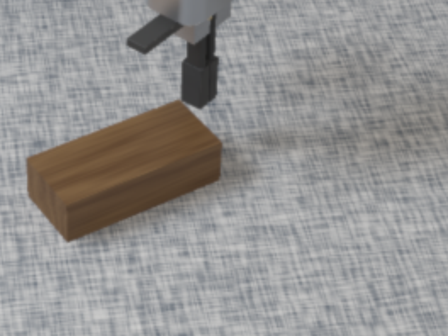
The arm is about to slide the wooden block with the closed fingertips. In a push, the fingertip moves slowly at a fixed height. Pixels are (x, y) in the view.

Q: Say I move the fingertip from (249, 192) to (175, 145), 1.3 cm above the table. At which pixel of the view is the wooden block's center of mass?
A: (124, 169)

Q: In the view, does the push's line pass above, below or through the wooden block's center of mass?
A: Above it

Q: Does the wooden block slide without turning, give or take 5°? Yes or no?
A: No
